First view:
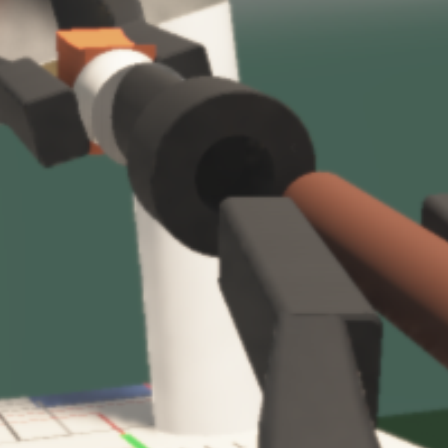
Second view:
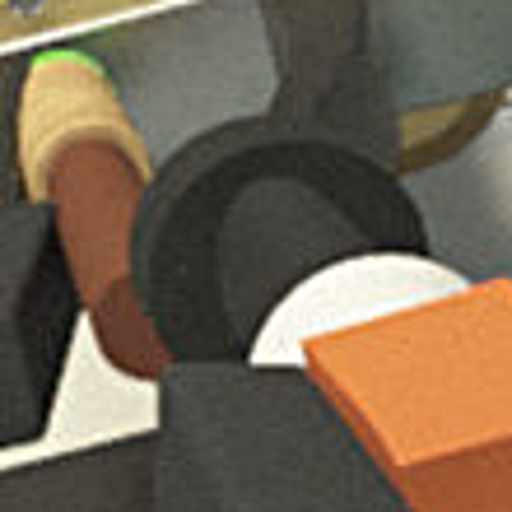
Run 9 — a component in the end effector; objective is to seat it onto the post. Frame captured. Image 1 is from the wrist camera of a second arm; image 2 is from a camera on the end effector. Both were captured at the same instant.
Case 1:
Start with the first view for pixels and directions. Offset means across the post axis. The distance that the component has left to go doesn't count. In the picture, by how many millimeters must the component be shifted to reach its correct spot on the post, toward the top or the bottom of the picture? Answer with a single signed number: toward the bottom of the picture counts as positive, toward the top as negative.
+4.3 mm
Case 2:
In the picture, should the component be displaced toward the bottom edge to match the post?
Yes
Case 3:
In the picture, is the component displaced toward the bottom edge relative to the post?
No
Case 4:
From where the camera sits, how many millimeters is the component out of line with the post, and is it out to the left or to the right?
10.1 mm, to the left
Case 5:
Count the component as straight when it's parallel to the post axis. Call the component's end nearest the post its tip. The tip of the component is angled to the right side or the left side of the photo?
It is angled to the right side.
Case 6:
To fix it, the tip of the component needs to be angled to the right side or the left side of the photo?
It needs to be angled to the left side.
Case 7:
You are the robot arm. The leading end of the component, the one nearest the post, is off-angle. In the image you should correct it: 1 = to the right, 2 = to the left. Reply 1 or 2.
2
